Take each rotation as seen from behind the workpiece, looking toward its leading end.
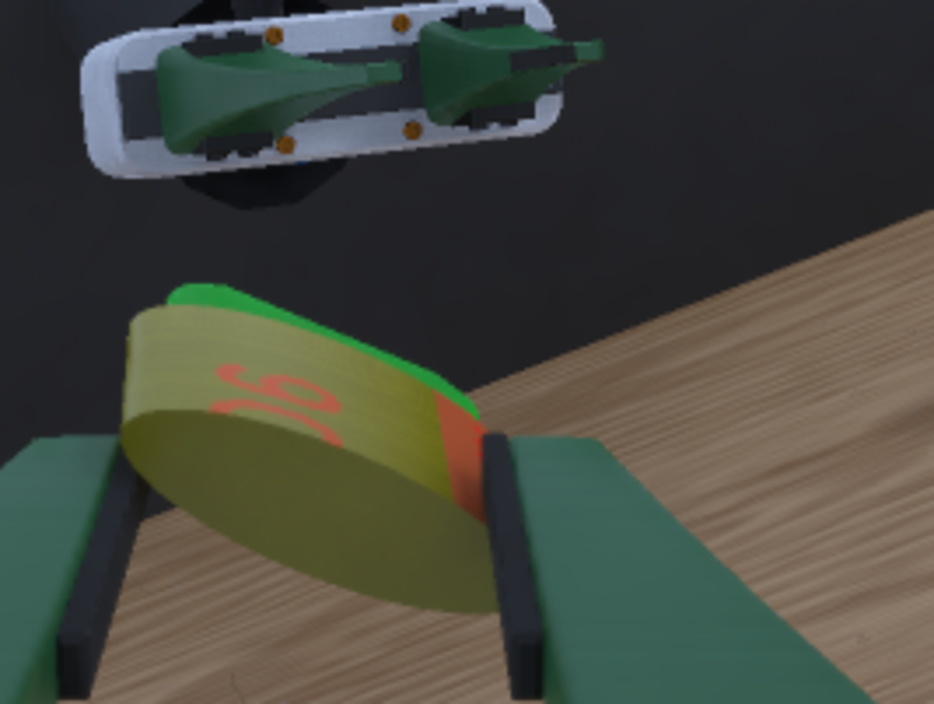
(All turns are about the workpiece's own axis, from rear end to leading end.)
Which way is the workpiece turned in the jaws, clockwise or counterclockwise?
Clockwise
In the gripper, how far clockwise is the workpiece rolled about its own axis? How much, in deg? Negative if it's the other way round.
24
